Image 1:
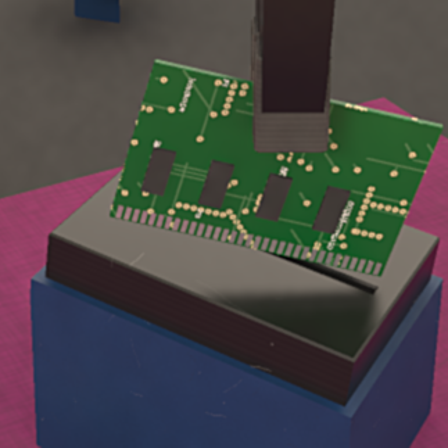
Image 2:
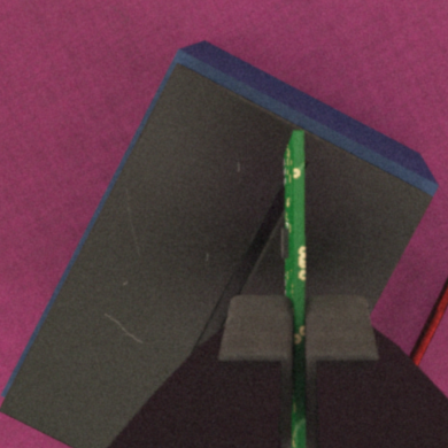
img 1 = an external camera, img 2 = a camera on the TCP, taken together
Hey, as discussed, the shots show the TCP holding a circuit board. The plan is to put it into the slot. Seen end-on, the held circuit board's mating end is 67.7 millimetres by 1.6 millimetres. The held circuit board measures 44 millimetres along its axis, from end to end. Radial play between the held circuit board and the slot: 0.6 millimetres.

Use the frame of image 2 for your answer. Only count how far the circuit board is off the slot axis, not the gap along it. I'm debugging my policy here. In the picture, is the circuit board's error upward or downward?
Downward

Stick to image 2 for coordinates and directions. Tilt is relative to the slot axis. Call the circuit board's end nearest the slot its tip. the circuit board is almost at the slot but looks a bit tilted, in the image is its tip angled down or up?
its tip is angled down.

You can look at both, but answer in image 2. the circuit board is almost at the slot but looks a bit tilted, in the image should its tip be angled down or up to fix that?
its tip should be angled up.

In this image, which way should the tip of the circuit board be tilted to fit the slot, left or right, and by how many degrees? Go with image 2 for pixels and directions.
Right, 2 degrees

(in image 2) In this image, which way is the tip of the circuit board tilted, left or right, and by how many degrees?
Left, 2 degrees

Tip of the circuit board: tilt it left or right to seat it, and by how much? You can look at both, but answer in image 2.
Right by 2°

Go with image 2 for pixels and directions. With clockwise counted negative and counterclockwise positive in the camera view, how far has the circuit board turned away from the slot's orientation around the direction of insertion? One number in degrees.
+28°

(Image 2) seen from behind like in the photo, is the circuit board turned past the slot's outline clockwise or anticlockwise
anticlockwise

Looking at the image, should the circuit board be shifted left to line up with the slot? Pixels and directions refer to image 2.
Yes

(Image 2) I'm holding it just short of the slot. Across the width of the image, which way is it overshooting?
To the right.
